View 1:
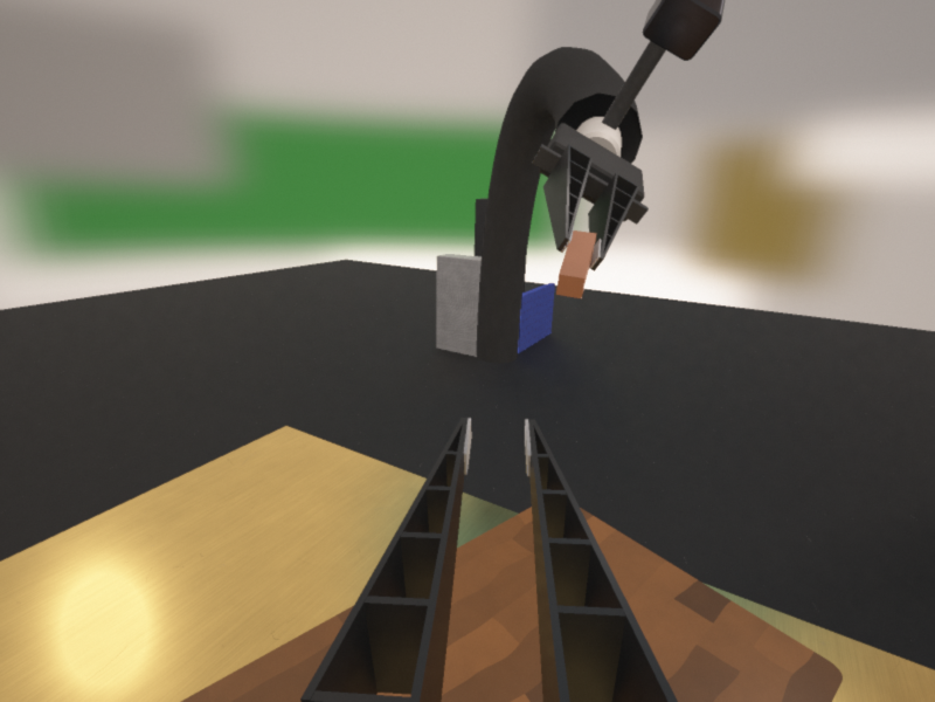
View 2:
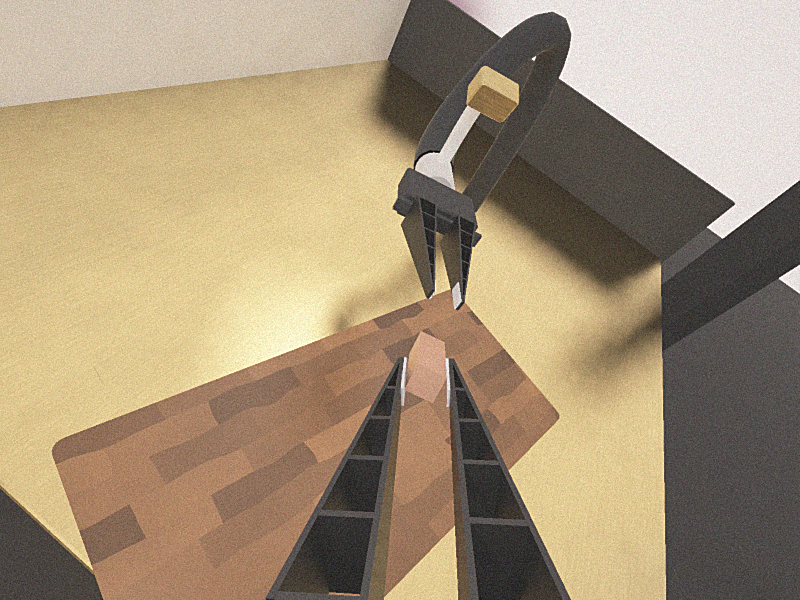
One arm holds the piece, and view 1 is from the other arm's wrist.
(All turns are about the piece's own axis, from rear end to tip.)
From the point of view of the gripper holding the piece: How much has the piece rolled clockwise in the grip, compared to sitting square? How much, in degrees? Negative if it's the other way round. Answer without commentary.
26
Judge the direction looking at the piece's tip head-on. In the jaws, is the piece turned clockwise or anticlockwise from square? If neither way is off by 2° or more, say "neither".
anticlockwise
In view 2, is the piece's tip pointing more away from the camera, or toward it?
away
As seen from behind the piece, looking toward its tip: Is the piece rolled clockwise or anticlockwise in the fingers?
clockwise
